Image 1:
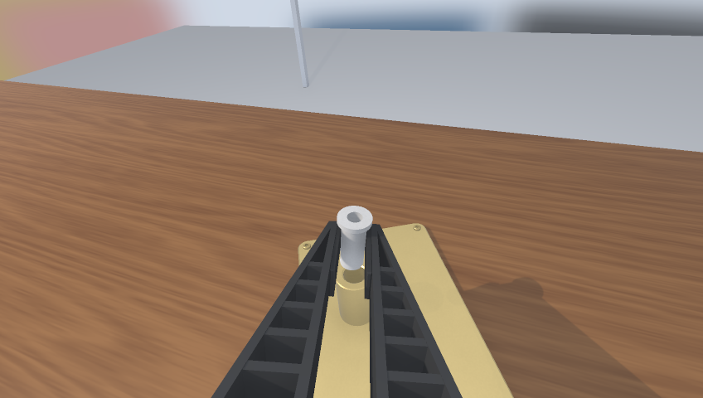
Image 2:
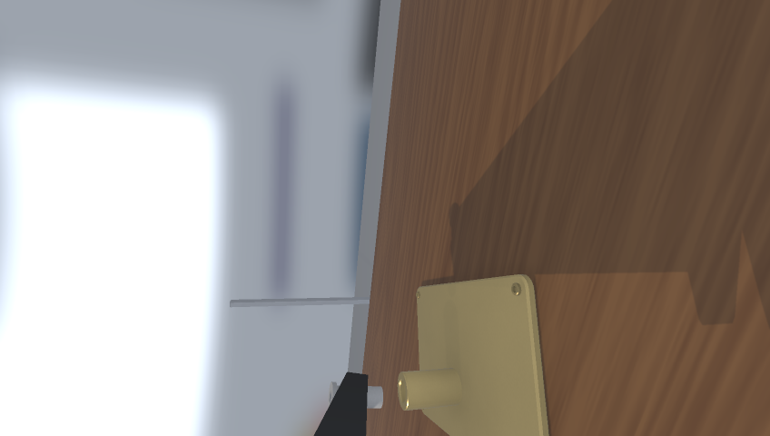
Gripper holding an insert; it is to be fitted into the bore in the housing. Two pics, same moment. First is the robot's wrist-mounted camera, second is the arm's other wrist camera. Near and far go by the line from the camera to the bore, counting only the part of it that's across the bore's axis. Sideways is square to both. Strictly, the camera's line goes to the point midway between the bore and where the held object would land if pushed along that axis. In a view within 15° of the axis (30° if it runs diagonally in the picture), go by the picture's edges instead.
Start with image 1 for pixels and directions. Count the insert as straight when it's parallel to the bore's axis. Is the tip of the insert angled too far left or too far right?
Too far left
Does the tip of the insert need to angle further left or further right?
Further right
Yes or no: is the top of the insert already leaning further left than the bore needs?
no
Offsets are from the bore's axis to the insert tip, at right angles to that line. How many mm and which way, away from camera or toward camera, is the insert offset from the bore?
3 mm toward the camera.
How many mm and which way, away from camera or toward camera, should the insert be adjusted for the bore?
3 mm away from the camera.
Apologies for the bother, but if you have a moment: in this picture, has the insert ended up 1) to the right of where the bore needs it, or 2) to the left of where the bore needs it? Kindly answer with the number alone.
2
